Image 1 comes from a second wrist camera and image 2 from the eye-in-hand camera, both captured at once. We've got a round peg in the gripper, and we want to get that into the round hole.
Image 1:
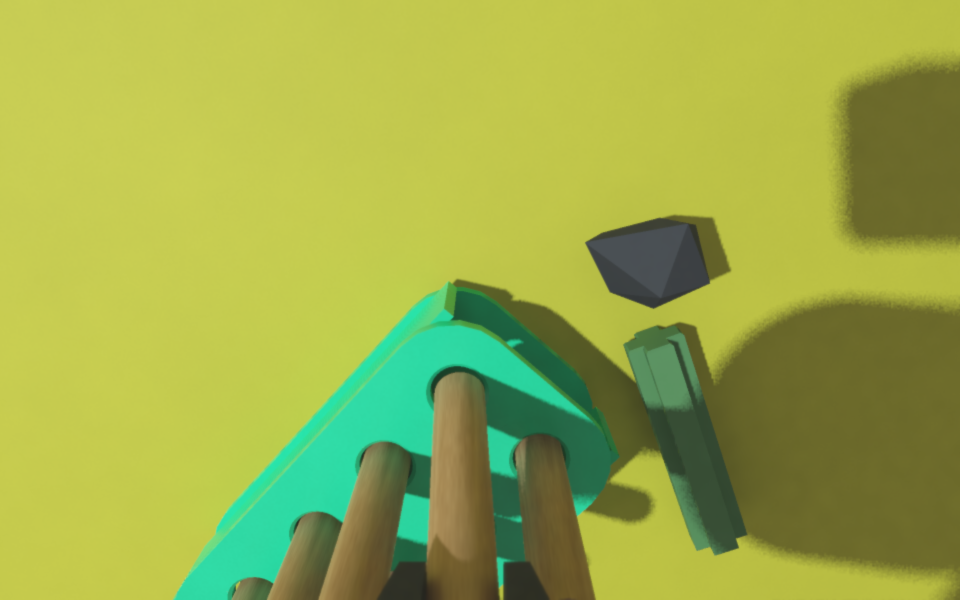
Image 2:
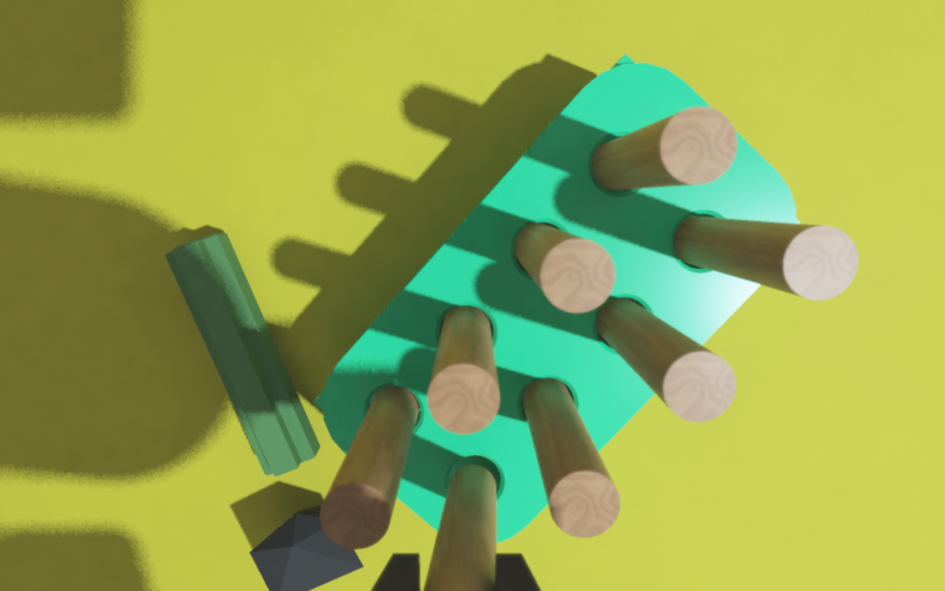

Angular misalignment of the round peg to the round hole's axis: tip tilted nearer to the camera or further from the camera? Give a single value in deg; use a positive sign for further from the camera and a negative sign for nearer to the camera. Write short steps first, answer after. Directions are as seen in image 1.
If it were straight, the round peg would be seen about 25° from end-on
It's seen about 33° from end-on
Its back end leans 33 - 25 = 8° further from the camera, so its tip points nearer to the camera
Answer: -8

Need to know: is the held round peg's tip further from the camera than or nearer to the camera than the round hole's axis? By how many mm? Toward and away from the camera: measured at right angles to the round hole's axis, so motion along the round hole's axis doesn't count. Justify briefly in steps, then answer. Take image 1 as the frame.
Image 1: tip at (459, 393), round hole at (457, 393)
Image 2: tip at (472, 488), round hole at (474, 481)
Let g be the gap along the axis, d the offset away from image 1's camera, and s the offset to the right in image 1
s ≈ 0.5 mm
In image 1 it looks 0.1 mm out along the axis: 0.43 g + 0.9 d = 0.1
In image 2 it looks 1.5 mm out along the axis: 0.41 g - 0.91 d - 0.07 s = 1.5
Solving: g = 1.9 mm, d = -0.8 mm
Answer: Nearer, 0.8 mm

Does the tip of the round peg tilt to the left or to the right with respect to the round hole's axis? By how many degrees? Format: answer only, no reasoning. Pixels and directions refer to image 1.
Left, 3 deg
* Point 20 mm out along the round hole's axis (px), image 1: (454, 433)
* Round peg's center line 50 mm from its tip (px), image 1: (461, 557)
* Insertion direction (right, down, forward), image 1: [0.00, -0.30, 0.95]
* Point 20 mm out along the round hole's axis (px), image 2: (475, 519)
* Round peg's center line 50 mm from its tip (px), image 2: (462, 572)
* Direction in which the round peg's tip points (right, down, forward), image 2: [0.03, 0.00, 1.00]
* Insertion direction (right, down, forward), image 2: [0.00, -0.14, 0.99]
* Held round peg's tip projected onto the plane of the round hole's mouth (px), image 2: (472, 484)
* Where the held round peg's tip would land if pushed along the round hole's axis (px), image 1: (459, 390)
